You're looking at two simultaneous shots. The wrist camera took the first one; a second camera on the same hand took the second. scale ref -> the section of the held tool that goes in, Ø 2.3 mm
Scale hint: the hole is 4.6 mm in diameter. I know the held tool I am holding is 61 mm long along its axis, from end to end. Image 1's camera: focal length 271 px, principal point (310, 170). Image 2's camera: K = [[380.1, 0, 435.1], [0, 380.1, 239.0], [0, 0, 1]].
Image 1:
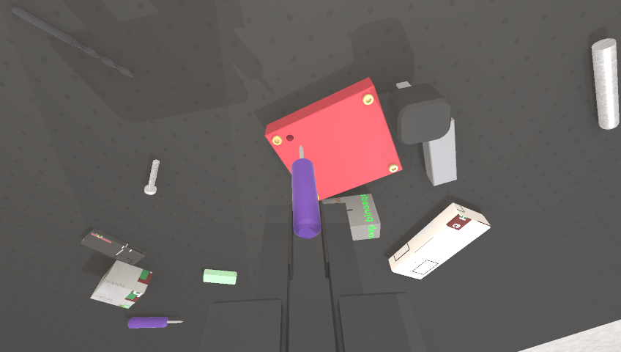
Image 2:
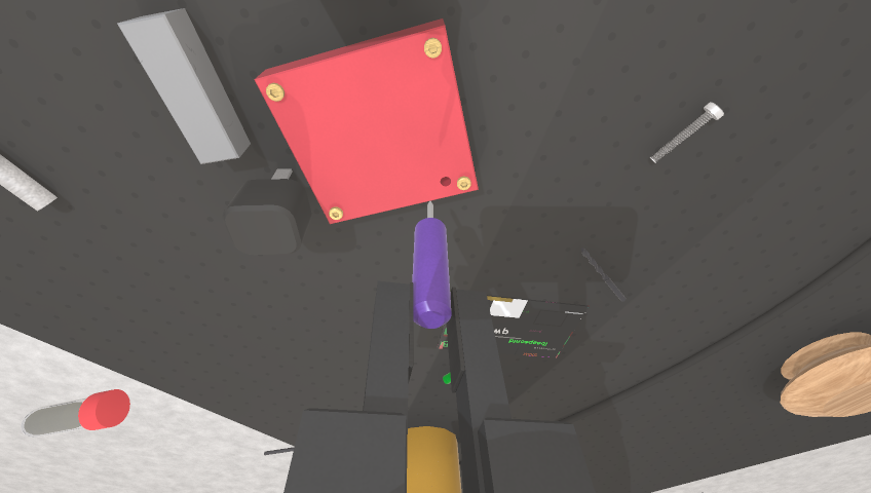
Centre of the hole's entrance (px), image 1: (289, 137)
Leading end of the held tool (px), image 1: (300, 145)
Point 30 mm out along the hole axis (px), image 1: (288, 168)
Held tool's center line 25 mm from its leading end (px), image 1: (303, 173)
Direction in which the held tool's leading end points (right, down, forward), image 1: [-0.07, -0.63, 0.78]
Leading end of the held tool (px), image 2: (430, 200)
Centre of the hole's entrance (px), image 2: (445, 181)
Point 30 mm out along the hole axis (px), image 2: (450, 222)
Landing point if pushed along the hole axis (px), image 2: (429, 184)
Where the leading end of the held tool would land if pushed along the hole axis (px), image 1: (300, 133)
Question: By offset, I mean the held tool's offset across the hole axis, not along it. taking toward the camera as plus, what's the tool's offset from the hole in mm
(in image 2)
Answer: -0.8 mm
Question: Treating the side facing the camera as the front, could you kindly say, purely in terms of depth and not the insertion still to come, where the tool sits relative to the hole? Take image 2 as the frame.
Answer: Behind it
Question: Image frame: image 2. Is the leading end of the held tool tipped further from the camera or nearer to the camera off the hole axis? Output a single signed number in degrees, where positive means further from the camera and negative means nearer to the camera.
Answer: 1.0
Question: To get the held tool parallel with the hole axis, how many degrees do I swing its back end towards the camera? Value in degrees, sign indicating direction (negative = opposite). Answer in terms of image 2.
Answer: -1.0
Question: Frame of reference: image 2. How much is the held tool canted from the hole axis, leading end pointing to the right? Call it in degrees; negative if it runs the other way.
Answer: 1.5
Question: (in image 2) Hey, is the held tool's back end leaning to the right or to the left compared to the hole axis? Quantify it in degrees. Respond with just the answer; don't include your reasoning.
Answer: 1.5 degrees left
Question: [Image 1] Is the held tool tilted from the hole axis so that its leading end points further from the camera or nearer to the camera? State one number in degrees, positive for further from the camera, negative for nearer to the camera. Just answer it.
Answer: -0.5
